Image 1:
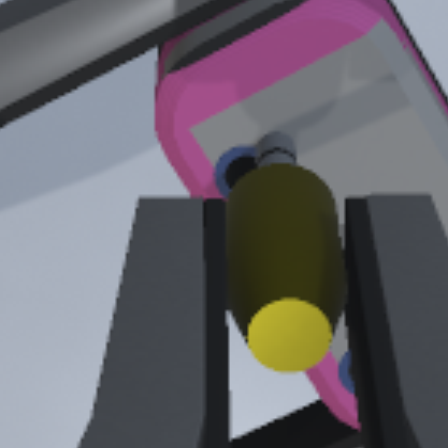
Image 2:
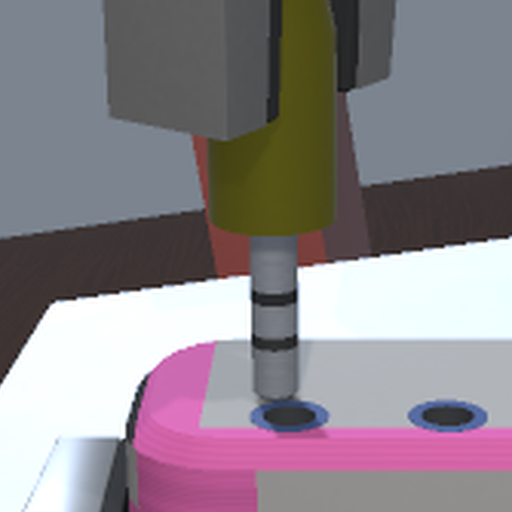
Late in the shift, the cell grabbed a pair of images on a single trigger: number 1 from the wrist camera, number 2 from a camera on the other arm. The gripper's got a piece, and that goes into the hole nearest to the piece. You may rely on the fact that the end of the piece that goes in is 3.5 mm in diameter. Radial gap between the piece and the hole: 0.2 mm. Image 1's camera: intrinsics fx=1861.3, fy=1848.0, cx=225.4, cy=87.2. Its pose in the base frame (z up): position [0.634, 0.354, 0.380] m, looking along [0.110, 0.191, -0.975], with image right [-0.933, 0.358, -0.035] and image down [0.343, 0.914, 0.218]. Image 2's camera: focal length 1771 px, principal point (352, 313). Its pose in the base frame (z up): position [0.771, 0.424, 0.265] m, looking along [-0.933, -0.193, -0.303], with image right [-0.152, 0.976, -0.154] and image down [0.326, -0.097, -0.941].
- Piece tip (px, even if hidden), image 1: (275, 147)
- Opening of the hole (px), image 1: (246, 175)
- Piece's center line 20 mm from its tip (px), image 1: (282, 247)
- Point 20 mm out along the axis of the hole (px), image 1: (251, 276)
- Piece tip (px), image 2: (276, 395)
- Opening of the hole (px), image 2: (289, 416)
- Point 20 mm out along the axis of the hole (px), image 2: (285, 150)
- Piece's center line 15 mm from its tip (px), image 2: (272, 203)
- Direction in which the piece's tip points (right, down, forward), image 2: [0.00, 0.94, 0.35]
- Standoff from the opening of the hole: 0 mm
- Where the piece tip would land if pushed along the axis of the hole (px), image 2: (276, 397)
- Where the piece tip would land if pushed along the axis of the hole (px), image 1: (275, 146)
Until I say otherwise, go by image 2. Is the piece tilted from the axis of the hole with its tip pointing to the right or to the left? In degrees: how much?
0 degrees
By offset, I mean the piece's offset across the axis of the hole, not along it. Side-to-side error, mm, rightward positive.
-1 mm
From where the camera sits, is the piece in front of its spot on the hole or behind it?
behind
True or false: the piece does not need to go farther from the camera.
True
